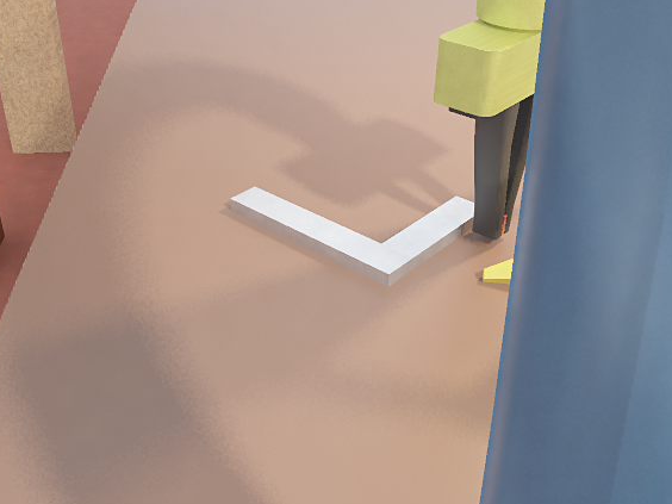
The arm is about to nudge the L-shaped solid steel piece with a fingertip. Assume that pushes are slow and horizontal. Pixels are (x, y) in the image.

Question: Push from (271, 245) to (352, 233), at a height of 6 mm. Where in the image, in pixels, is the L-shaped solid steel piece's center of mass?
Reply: (361, 231)

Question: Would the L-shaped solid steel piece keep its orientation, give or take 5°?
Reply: Yes
